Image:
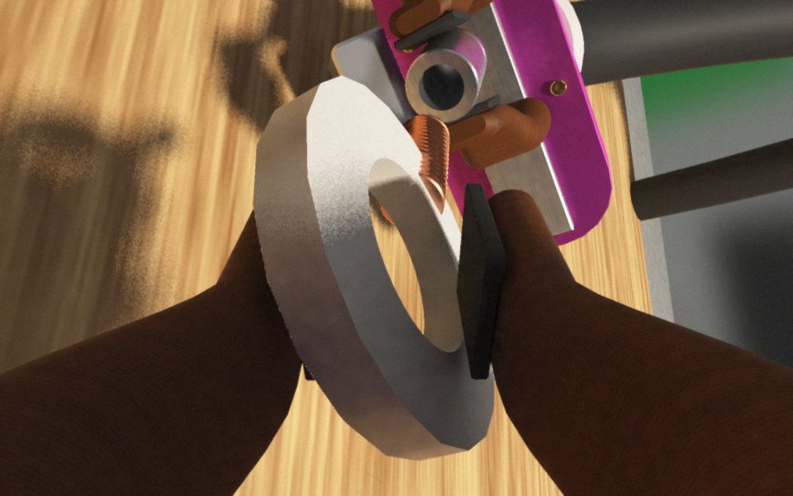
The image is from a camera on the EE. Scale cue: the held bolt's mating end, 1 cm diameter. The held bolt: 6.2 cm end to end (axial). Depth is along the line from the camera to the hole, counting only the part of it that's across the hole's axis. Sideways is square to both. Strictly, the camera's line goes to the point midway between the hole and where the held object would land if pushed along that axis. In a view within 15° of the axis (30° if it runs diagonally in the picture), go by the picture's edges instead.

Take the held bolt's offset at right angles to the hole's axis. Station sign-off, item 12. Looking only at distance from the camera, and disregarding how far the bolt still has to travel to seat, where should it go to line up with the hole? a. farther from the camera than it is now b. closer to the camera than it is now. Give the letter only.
a

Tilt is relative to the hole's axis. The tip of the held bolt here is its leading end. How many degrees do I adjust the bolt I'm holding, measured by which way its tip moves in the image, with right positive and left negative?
5.0°

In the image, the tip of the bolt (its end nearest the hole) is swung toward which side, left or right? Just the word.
left

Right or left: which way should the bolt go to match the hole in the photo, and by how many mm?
Left, 1.4 mm

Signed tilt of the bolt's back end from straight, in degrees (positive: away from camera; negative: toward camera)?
-5.1°
